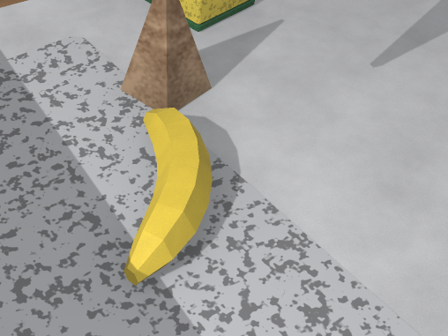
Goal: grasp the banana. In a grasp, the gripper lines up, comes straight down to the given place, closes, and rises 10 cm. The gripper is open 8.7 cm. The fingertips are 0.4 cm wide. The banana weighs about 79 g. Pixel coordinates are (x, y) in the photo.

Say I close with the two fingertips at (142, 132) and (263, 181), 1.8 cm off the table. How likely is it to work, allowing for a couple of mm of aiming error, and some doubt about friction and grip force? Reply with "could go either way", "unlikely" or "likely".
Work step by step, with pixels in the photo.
Way in: clear.
The fingers overlap it by 1.1 cm from their tips.
They meet a corner or a slope.
That's too steep for friction to hold.
Answer: unlikely
